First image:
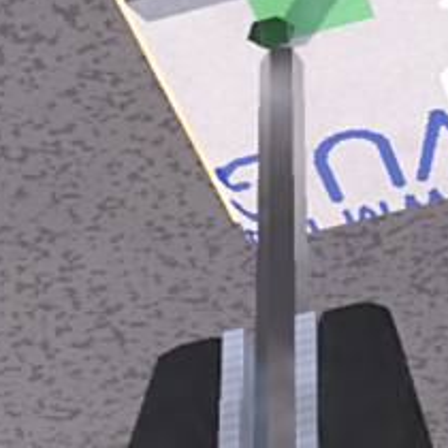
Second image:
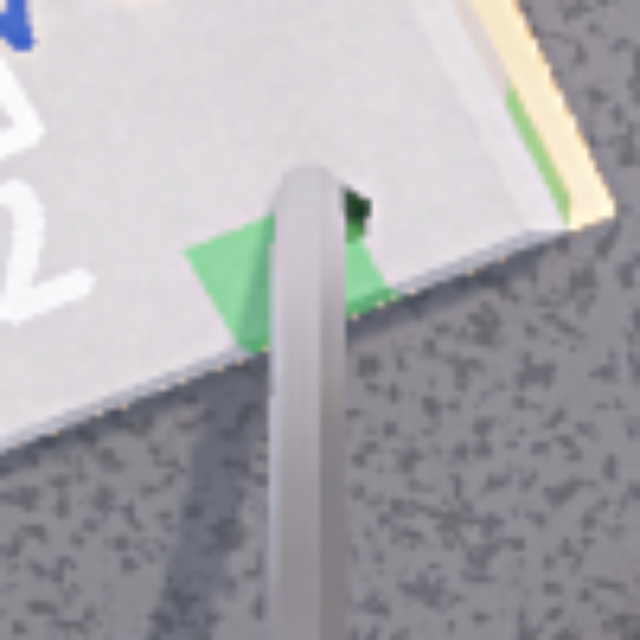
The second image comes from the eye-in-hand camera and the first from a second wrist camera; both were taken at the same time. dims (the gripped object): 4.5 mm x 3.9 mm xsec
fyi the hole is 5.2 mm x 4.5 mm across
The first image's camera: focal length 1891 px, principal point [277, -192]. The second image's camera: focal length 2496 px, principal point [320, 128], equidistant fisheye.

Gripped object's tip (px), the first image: [281, 61]
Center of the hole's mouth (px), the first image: [270, 32]
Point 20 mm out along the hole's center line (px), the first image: [289, 193]
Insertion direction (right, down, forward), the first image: [-0.09, -0.67, 0.74]
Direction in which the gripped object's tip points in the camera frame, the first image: [0.00, -0.45, 0.89]
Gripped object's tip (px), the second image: [309, 186]
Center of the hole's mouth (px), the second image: [335, 214]
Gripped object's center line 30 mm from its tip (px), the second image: [307, 536]
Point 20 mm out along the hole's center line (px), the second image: [289, 367]
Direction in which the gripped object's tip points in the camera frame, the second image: [0.00, -0.62, 0.78]
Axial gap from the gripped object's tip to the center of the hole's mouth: 1.5 mm
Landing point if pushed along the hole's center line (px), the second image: [312, 176]
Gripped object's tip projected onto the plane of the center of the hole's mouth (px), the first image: [280, 50]
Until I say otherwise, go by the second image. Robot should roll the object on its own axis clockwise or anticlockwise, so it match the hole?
anticlockwise
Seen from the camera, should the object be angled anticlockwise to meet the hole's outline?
Yes
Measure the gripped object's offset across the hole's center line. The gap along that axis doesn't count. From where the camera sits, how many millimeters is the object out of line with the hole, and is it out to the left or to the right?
2.1 mm, to the left
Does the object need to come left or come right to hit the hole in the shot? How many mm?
Right, 2.1 mm
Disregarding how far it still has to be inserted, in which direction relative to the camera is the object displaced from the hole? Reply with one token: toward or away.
toward
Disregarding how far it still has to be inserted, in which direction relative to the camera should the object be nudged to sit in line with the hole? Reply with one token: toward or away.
away
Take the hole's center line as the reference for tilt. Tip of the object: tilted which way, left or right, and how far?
11.2° to the left
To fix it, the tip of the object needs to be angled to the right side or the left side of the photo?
It needs to be angled to the right side.
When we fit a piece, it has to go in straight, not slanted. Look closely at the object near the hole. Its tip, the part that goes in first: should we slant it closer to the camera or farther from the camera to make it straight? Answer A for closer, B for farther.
B
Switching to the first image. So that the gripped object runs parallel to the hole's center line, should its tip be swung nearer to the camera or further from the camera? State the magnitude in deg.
Nearer, 15.7°
